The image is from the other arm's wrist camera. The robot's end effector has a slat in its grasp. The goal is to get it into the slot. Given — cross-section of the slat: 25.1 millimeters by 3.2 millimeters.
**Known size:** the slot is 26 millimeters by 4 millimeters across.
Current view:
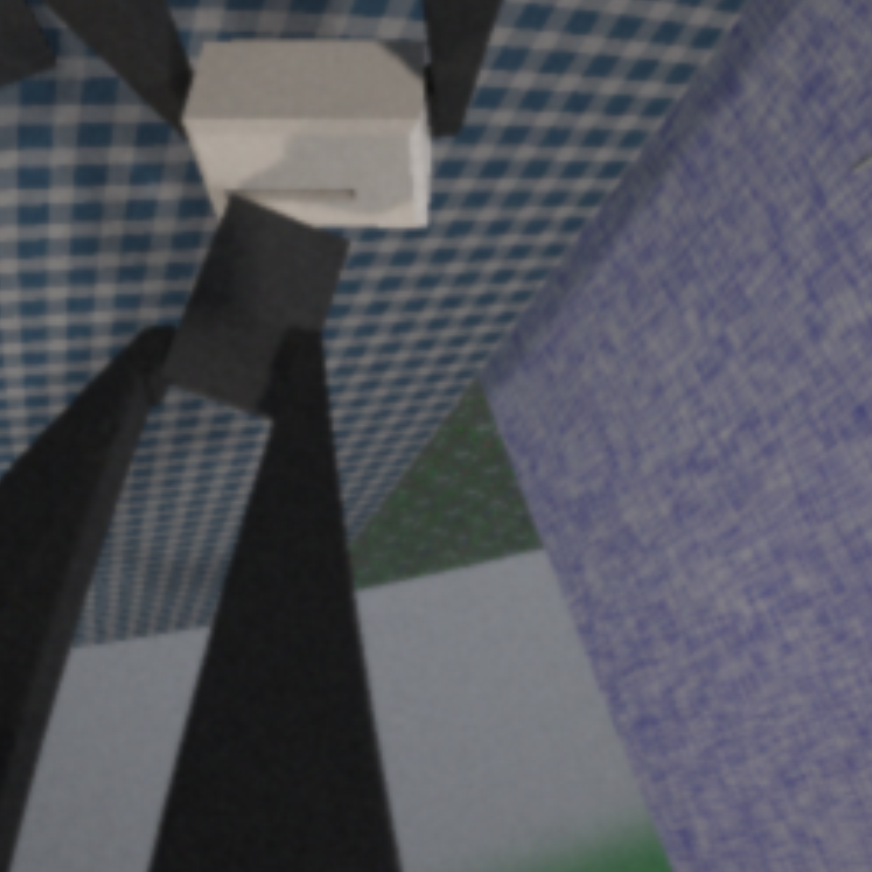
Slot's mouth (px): [289, 194]
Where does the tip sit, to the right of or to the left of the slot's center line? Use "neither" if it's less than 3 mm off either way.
neither
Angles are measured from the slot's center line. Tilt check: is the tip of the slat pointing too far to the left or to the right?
right
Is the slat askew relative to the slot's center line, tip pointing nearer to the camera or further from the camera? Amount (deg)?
Nearer, 3.5°
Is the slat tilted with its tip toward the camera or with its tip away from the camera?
It's tilted 3.5° with its tip toward the camera.
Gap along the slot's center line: 0.0037 m
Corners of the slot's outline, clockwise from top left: [223, 188], [354, 189], [356, 201], [227, 200]
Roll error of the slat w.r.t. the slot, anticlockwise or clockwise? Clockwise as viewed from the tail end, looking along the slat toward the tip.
Clockwise
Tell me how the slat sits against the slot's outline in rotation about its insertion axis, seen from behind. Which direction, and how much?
Clockwise, 22.8 degrees
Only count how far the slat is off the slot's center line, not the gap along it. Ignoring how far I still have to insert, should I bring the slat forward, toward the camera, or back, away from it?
I should bring it forward.
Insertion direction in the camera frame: [0.00, -0.86, 0.52]
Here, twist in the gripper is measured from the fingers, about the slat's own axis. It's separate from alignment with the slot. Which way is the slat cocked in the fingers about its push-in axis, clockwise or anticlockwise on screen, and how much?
clockwise, 22.8°
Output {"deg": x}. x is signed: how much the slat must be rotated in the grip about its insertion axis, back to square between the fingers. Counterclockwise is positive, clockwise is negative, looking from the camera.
{"deg": 22.8}
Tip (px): [290, 220]
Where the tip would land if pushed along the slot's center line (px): [292, 204]
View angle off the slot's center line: 54.6°
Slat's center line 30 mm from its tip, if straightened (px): [270, 359]
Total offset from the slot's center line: 0.0032 m
